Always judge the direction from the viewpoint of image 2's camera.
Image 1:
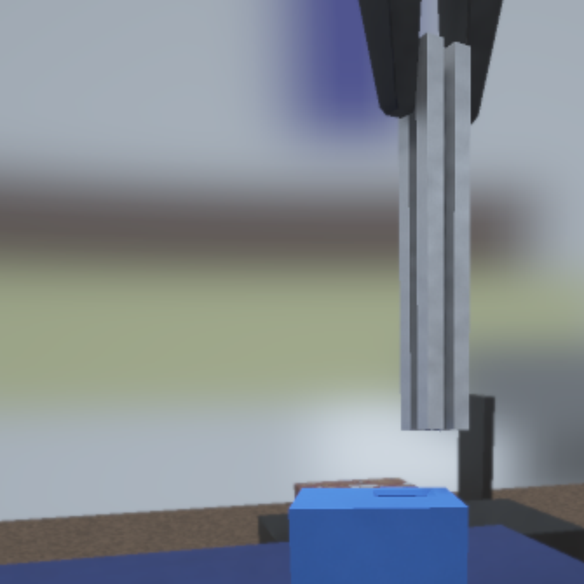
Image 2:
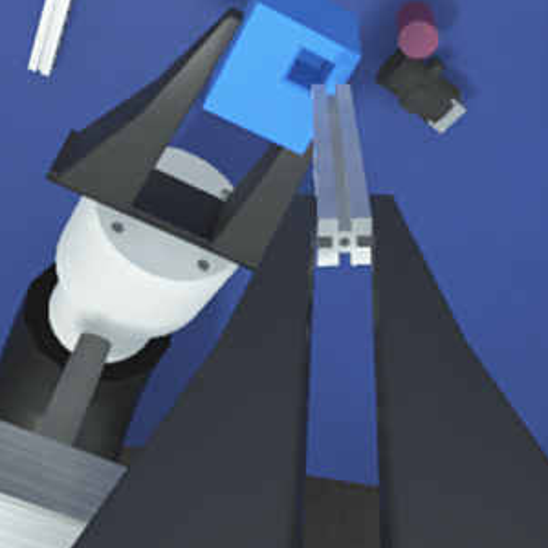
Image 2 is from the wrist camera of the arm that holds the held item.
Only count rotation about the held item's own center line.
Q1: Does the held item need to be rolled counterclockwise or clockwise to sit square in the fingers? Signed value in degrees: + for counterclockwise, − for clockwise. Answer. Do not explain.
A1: 0
